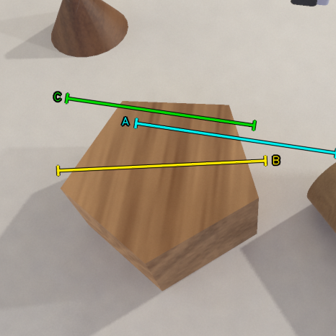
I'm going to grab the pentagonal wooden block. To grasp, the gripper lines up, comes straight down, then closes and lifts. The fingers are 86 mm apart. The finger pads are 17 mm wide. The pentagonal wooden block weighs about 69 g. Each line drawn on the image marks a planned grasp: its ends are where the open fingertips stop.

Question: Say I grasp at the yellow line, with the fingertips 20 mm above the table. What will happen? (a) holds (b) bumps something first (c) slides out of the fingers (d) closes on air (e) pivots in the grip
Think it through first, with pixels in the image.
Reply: Open fingertips: [58, 170] and [265, 160]
Way in: clear.
The fingers overlap it by 13 mm from their tips.
Width at the pads: 66 mm
Once gripped, the pads press on it about 20° from head-on.
Weight: about 69 g
Center of mass: [170, 186], 8 mm horizontally from the middle of where it's gripped
The pads can hold that.
Answer: a
